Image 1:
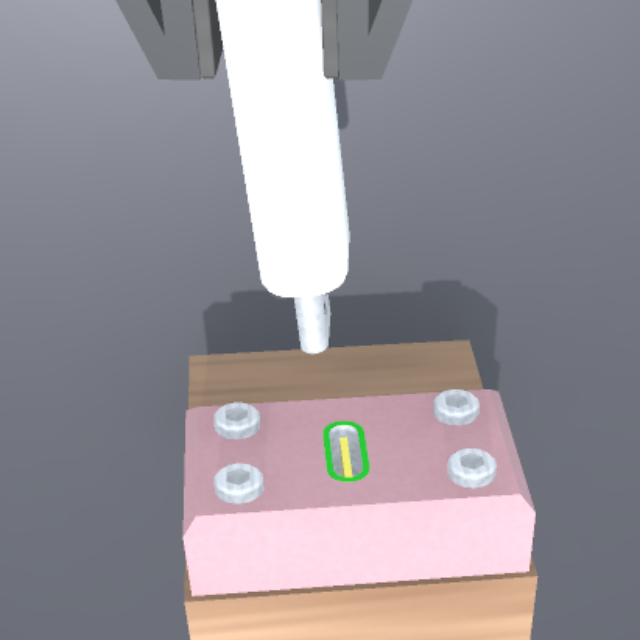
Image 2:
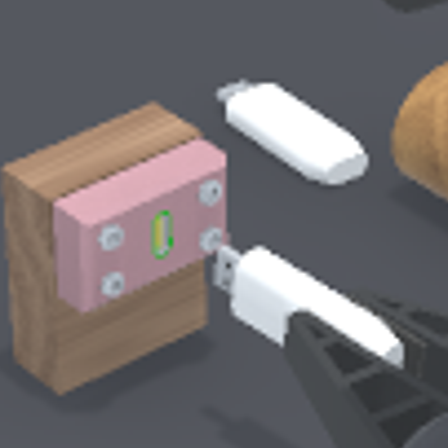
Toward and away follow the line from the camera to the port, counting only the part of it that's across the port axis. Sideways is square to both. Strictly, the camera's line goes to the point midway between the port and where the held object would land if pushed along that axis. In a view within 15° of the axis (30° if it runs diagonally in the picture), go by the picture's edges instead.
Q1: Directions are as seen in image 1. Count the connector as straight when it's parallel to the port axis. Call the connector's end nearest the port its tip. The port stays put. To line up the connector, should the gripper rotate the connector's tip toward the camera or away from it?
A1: Rotate the tip 2° away from the camera.
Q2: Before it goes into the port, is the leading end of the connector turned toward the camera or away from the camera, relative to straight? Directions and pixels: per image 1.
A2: toward
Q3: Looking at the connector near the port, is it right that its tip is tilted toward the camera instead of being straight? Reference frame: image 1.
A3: Yes
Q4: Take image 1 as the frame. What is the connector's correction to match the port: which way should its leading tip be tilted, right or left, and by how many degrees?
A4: Left, 5 degrees
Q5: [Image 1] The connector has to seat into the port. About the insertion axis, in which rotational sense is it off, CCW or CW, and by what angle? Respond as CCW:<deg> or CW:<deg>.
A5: CW:6
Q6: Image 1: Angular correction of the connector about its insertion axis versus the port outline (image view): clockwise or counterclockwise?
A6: counterclockwise
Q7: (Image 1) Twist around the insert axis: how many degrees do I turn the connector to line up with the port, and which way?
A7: 6°, counterclockwise
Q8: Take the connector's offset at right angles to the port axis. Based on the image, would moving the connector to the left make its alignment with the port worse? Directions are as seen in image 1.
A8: Yes
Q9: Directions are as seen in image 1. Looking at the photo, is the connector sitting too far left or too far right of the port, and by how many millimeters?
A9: Too far left, 2 mm
